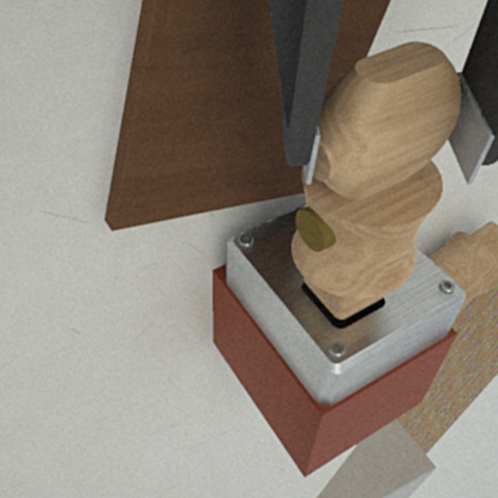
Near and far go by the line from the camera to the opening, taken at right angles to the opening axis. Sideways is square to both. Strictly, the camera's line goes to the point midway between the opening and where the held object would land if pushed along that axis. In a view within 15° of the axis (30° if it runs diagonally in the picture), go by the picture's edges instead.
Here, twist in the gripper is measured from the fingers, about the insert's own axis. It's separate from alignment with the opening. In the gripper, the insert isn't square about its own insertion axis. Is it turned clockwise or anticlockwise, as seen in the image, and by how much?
anticlockwise, 30°
